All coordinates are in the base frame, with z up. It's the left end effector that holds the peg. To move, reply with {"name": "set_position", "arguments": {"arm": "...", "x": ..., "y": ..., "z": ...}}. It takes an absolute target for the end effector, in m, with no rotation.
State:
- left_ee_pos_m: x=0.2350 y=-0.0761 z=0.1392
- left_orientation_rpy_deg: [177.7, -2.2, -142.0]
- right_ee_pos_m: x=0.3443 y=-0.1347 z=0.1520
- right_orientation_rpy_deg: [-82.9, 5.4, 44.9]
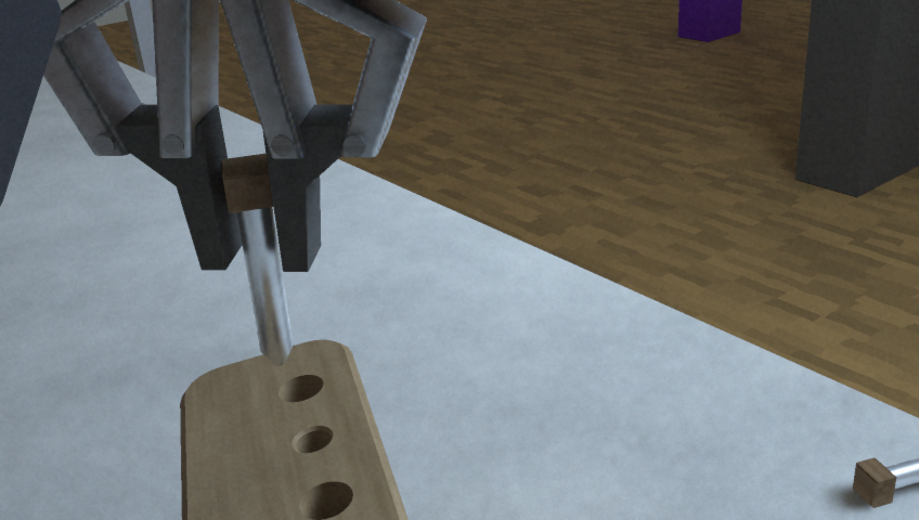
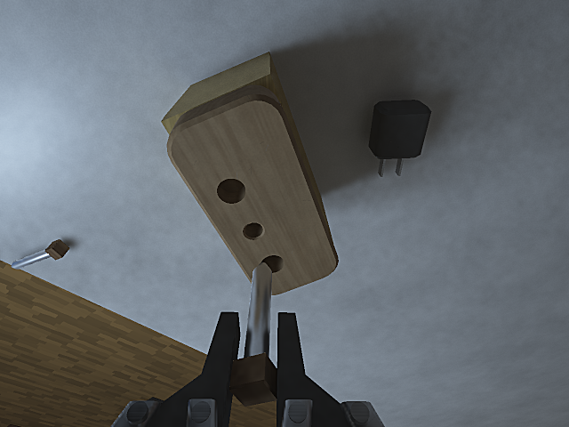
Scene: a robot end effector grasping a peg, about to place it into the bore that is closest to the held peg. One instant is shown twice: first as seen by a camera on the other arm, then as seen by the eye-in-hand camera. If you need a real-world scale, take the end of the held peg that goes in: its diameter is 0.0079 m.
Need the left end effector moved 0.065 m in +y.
{"name": "set_position", "arguments": {"arm": "left", "x": 0.2350, "y": -0.0111, "z": 0.1392}}
